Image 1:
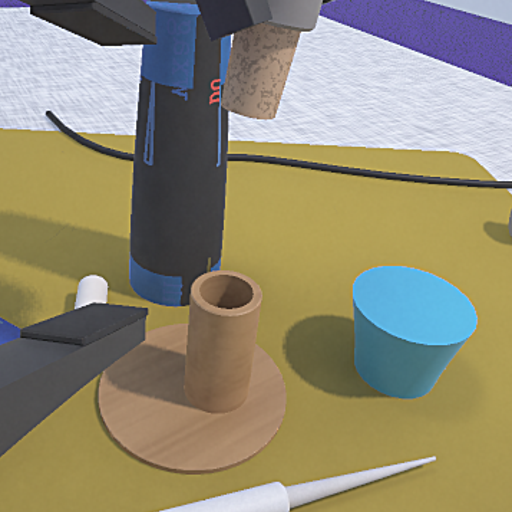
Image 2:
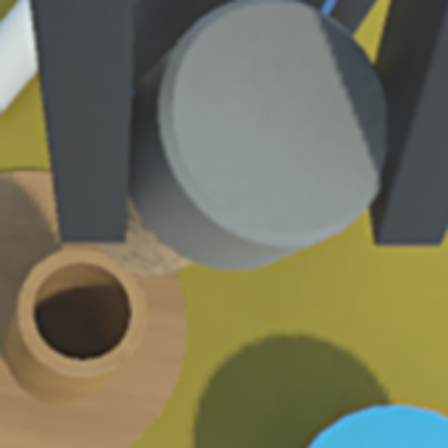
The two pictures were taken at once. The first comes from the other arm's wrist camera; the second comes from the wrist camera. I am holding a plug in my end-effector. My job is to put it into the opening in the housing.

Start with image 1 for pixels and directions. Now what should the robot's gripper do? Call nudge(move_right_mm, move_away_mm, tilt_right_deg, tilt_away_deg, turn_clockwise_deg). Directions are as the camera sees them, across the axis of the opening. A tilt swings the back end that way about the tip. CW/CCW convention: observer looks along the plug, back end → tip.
nudge(-0.7, -1.5, -7, -6, 0)
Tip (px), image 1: [248, 109]
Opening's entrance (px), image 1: [226, 291]
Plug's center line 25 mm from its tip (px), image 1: [269, 21]
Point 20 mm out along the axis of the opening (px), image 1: [231, 240]
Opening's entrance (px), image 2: [82, 311]
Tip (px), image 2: [149, 213]
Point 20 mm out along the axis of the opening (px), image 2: [95, 288]
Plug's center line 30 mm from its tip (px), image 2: [242, 147]
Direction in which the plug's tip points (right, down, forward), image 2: [-0.25, 0.05, 0.97]
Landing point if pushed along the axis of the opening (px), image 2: [90, 308]
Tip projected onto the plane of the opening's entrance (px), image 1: [228, 288]
